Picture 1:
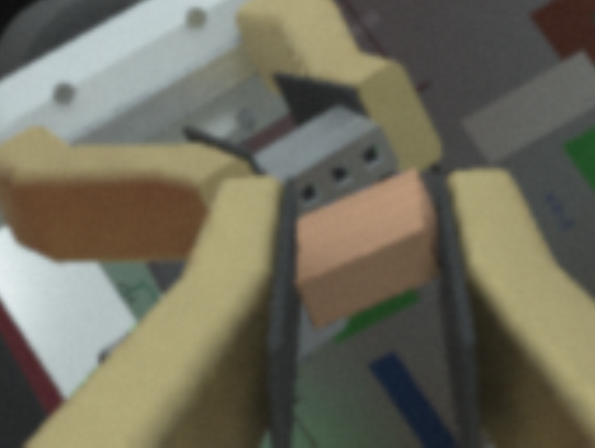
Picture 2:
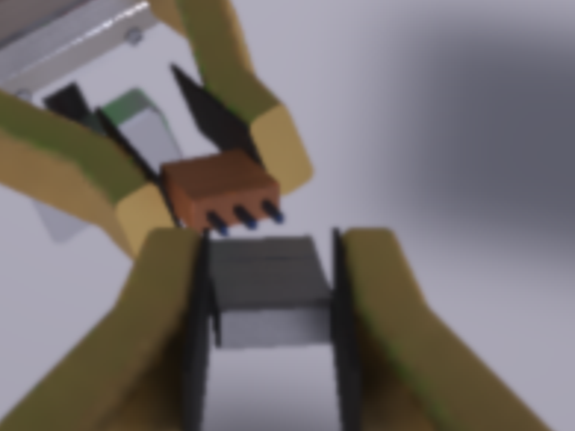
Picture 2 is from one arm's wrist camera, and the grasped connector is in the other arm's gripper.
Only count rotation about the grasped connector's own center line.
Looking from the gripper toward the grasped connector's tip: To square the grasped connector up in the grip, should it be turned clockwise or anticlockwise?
clockwise
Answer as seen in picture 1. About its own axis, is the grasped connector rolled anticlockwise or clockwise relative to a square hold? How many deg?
anticlockwise, 21.5°
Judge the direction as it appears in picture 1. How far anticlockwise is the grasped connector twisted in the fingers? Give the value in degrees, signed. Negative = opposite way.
21.5
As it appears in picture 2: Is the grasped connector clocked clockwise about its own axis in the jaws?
yes
